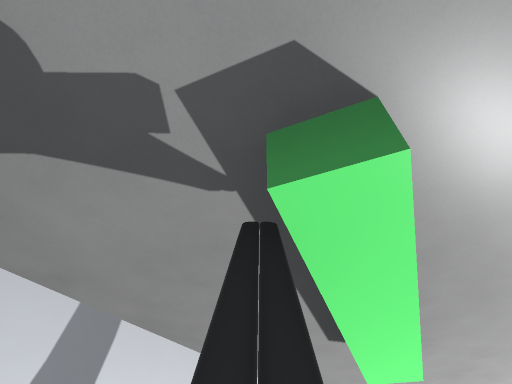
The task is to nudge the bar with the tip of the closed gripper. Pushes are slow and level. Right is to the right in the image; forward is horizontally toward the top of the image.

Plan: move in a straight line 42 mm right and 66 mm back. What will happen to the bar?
It slides along with almost no turn.

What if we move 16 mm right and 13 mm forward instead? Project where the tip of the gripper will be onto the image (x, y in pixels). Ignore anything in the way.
(309, 201)

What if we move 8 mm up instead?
(259, 244)

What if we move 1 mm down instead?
(259, 223)

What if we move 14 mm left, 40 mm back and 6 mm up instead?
(227, 294)

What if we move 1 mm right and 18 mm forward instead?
(264, 188)

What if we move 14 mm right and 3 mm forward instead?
(300, 221)
